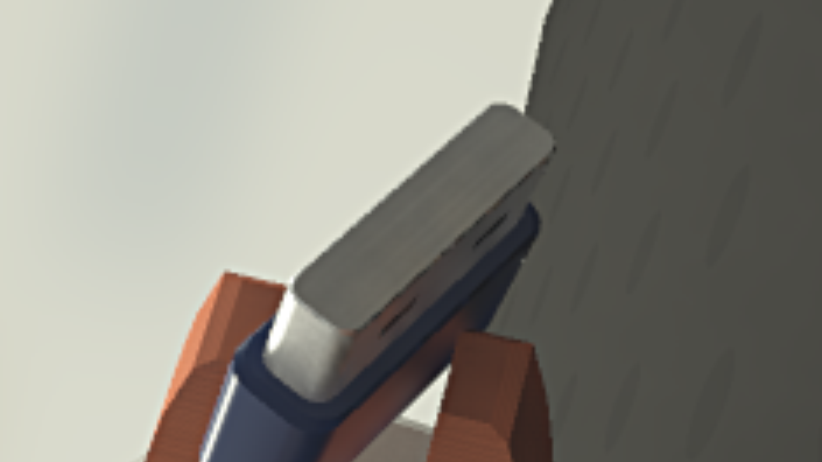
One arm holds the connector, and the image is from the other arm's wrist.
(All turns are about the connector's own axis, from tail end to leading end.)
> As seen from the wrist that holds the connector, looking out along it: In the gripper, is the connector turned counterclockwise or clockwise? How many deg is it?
24 degrees counterclockwise
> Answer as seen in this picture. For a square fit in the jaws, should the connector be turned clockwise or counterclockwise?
counterclockwise
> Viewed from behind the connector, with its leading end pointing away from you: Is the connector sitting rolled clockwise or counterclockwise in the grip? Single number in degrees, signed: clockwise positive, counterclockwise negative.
-24
